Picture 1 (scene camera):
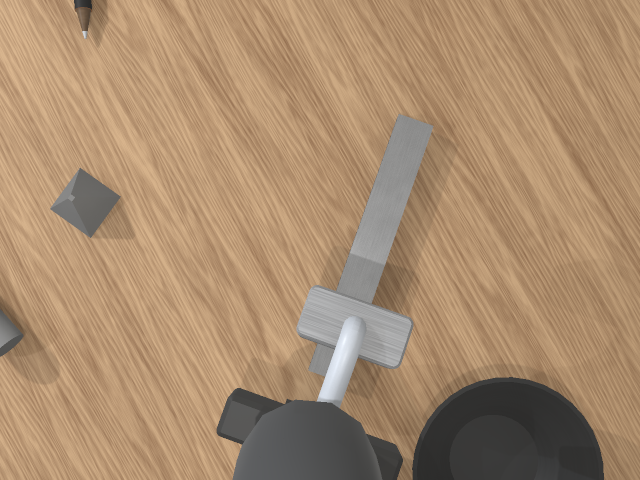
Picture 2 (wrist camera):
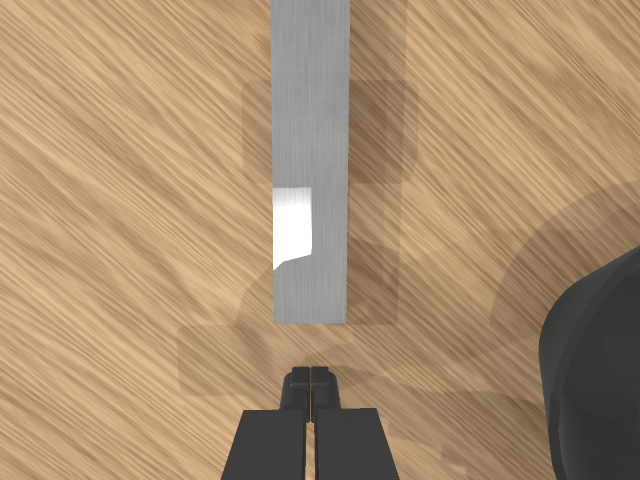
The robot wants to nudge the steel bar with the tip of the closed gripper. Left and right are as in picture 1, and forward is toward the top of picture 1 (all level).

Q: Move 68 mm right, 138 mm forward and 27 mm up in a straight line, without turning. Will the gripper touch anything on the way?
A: Yes
